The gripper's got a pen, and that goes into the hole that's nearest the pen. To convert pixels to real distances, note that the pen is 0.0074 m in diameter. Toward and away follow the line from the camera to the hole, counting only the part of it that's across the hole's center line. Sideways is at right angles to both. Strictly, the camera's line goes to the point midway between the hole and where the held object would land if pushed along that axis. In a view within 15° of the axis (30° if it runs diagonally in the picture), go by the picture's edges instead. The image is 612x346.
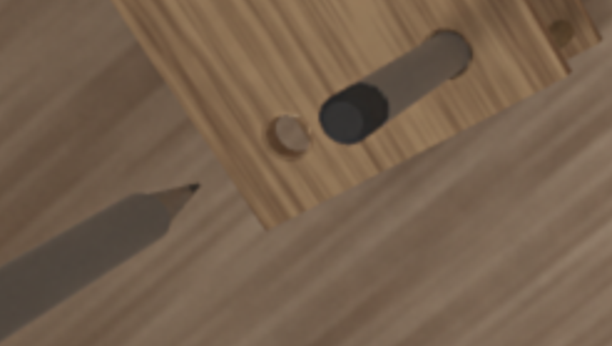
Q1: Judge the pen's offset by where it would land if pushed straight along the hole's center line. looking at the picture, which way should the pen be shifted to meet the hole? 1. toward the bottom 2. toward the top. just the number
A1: 1
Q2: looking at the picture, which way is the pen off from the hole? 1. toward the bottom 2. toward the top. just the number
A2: 2
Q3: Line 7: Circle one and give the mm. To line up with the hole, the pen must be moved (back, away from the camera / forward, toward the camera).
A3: Back, away from the camera, 1.4 mm
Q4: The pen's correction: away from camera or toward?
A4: Away from the camera.
